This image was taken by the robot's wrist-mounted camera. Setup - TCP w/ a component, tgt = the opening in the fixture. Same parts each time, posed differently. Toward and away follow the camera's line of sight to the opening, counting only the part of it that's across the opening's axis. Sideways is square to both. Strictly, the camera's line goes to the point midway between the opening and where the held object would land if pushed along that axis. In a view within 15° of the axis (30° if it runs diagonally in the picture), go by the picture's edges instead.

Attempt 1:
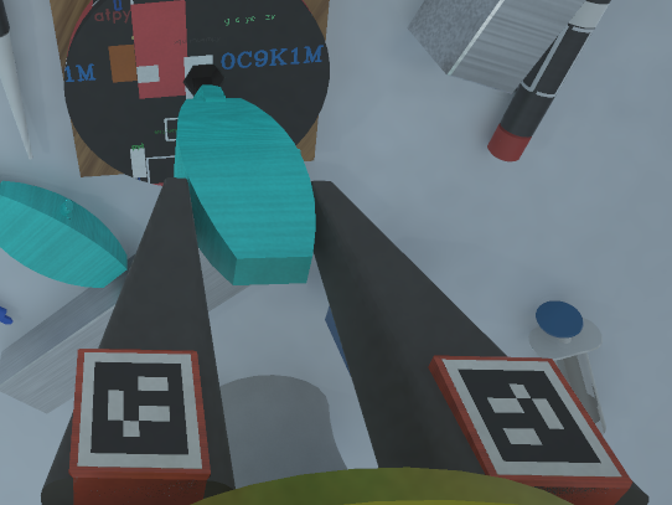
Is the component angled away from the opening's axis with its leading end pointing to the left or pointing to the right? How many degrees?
Left, 5°
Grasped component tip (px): [205, 92]
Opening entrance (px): [204, 80]
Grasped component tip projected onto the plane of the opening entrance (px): [205, 88]

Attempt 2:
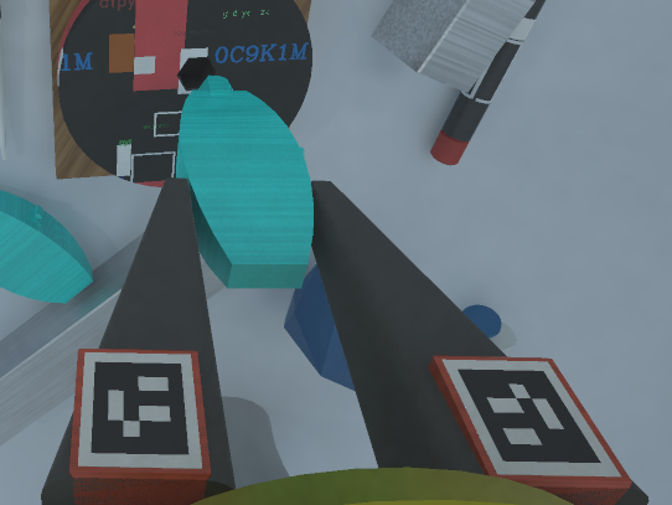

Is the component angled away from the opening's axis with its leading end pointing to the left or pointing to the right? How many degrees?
Right, 8°
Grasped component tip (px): [212, 82]
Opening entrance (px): [197, 74]
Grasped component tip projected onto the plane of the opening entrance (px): [206, 72]

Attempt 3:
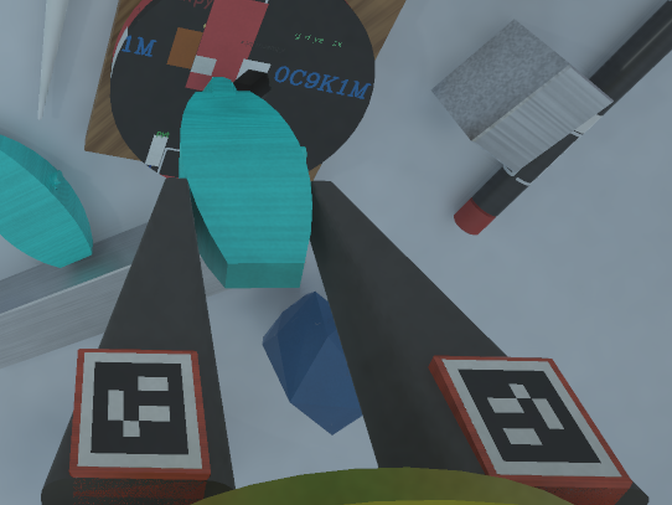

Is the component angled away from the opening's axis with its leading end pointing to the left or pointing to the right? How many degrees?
0°
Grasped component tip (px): [217, 83]
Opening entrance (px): [252, 86]
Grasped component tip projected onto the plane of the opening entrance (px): [216, 80]

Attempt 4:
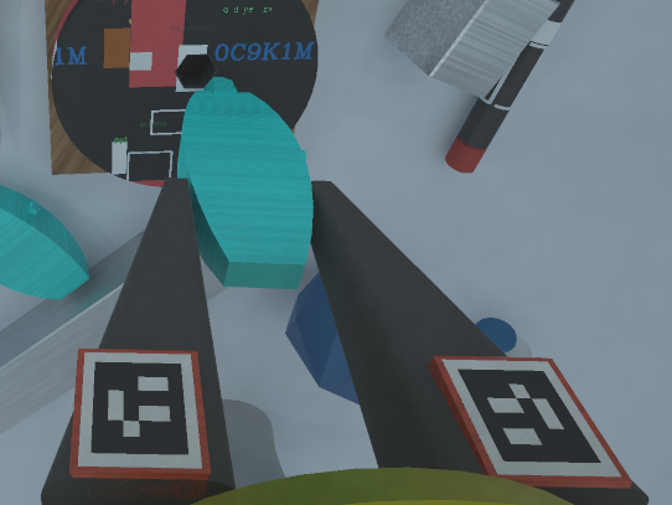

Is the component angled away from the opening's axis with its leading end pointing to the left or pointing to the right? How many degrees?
Right, 6°
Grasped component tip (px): [217, 83]
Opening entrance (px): [196, 71]
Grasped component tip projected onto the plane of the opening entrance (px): [216, 82]

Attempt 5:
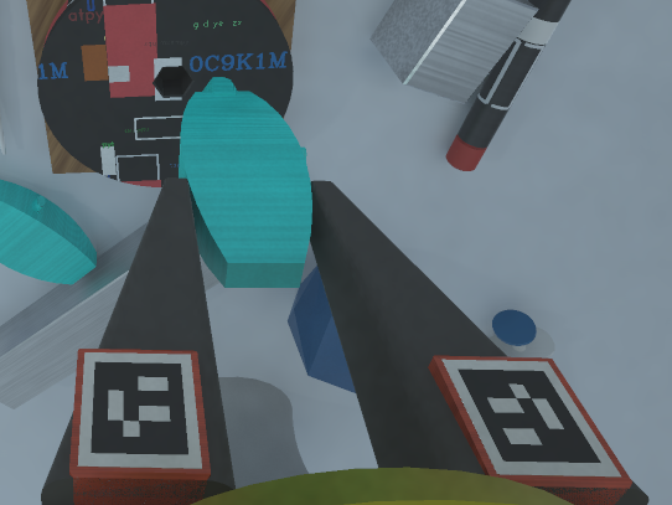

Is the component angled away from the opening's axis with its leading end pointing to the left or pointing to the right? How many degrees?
0°
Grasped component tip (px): [217, 83]
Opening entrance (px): [173, 82]
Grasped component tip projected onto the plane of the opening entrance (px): [214, 71]

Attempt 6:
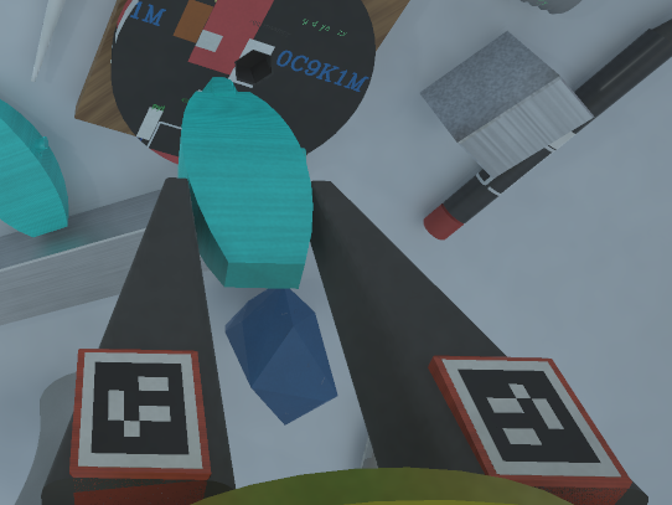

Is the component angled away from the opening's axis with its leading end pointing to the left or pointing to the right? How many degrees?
0°
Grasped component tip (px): [217, 83]
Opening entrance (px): [254, 68]
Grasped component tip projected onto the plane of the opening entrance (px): [214, 74]

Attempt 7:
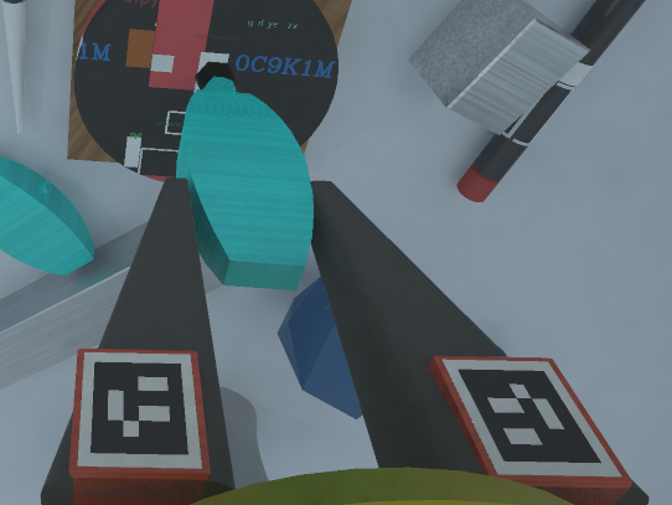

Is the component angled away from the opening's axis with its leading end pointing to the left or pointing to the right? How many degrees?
0°
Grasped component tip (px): [217, 83]
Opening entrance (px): [215, 78]
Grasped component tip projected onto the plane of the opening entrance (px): [215, 78]

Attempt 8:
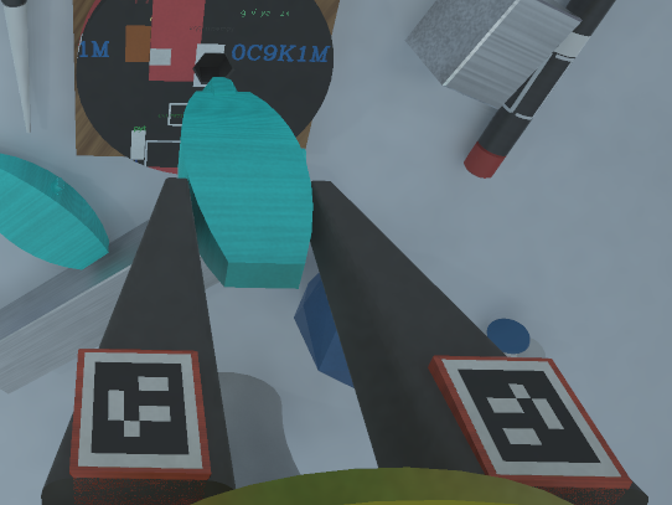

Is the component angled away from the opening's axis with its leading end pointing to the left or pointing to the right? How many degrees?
0°
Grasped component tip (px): [217, 83]
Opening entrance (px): [213, 69]
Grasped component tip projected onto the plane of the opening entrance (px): [213, 69]
